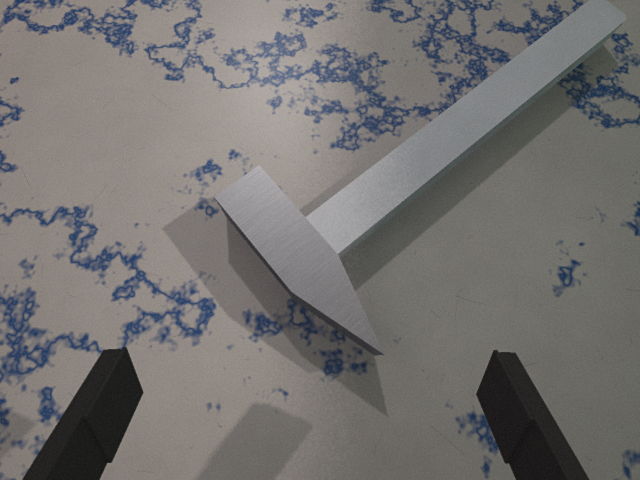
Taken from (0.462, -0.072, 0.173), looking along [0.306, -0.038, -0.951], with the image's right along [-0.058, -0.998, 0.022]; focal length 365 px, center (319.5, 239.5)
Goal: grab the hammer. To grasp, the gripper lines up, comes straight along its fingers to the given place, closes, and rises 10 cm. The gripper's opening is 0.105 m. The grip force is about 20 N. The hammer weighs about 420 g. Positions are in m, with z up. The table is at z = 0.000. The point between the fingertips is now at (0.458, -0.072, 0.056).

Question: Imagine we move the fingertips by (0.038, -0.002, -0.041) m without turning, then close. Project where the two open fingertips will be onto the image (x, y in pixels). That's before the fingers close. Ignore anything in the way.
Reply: (191, 275) and (429, 278)

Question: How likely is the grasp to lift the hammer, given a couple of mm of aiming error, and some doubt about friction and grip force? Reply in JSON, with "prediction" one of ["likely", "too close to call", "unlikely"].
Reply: {"prediction": "likely"}

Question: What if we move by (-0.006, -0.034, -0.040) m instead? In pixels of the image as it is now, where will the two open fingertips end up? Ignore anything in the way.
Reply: (266, 377) and (525, 379)

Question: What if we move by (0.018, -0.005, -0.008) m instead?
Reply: (167, 312) and (477, 315)

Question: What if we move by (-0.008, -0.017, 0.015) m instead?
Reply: (174, 400) and (579, 402)

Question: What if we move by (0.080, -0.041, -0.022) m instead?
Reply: (275, 164) and (517, 168)
